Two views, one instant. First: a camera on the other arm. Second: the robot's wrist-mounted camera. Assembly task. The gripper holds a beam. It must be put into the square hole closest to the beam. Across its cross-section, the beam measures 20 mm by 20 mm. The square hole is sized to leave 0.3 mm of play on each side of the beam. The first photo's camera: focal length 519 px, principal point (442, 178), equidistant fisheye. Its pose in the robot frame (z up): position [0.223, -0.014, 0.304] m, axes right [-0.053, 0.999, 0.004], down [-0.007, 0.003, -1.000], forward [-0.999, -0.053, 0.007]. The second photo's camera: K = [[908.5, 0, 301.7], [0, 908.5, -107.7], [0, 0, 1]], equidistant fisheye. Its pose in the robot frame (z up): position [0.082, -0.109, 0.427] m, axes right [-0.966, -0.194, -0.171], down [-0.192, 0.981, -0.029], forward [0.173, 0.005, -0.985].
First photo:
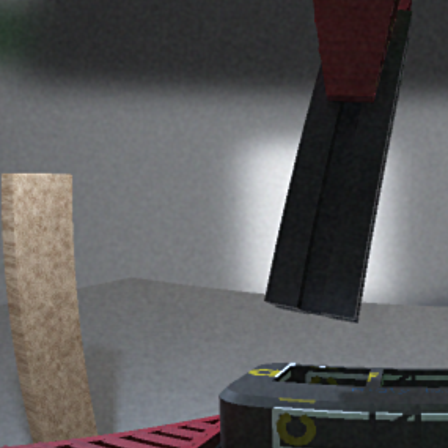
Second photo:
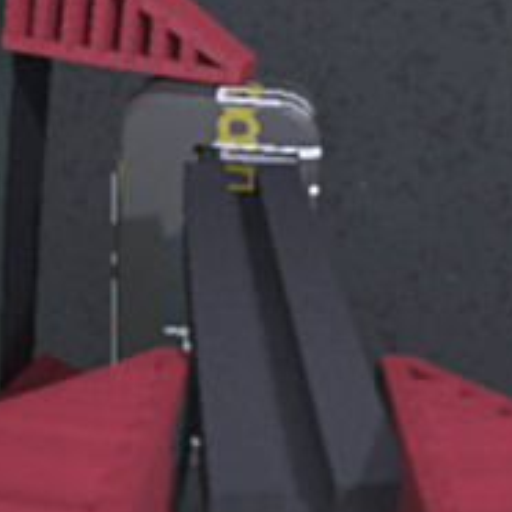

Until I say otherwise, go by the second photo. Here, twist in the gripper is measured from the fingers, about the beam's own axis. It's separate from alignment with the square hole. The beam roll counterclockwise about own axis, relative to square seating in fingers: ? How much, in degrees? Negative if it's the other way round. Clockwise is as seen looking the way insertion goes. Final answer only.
-1
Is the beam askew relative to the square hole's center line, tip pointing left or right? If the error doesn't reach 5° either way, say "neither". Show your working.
Tip at (238, 210)
50 mm back along its center line: (271, 385)
If it were straight, that would be at (211, 341)
The difference has a component of 68.6 px right
At about 7.72 px/mm, that's 68.6 / 7.72 = 8.9 mm
Its rear end leans asin(8.9 / 50) = 10° that way, so its tip points left
=> Left
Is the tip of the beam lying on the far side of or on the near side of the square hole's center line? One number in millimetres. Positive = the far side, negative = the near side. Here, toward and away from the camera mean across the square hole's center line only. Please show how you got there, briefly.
The second photo: tip at (238, 210), square hole at (243, 197)
The first photo: tip at (314, 313), square hole at (324, 375)
Let g be the gap along the axis, d the offset away from the second photo's camera, and s the offset to the right in the second photo
s ≈ -0.5 mm
In the second photo it looks 2.6 mm out along the axis: 0.34 g + 0.94 d = 2.6
In the first photo it looks 14.3 mm out along the axis: 0.98 g - 0.06 d + 0.19 s = 14.3
Solving: g = 14.5 mm, d = -2.5 mm
=> -2.5
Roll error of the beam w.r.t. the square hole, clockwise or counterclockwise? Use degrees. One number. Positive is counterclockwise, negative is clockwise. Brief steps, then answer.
Across its tip, its midline runs from (182, 211) to (293, 209)
Matched to the square hole, that would run from (182, 209) to (293, 211)
So it's rolled about 2° counterclockwise
=> 2
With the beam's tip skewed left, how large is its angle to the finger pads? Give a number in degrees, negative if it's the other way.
9
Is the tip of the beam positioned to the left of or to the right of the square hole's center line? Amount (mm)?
Left, 0.5 mm
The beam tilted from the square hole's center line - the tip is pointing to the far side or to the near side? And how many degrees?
Near side, 7°
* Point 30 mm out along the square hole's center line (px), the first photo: (326, 247)
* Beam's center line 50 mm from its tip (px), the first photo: (353, 119)
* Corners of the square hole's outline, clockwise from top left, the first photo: (271, 381), (291, 364), (371, 368), (365, 386)
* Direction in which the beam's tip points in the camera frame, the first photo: [-0.13, 0.93, -0.34]
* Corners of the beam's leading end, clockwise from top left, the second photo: (182, 161), (295, 160), (291, 256), (182, 258)
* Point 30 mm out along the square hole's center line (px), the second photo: (231, 256)
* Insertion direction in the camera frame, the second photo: [0.00, 0.00, 1.00]
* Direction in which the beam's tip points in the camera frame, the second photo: [-0.15, -0.15, 0.98]
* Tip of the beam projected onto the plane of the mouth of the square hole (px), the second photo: (243, 185)
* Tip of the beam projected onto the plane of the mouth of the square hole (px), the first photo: (314, 374)
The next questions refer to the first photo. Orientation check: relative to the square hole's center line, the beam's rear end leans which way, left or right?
Right
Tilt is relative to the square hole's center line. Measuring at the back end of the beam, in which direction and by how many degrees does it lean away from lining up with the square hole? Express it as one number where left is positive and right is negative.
-9°
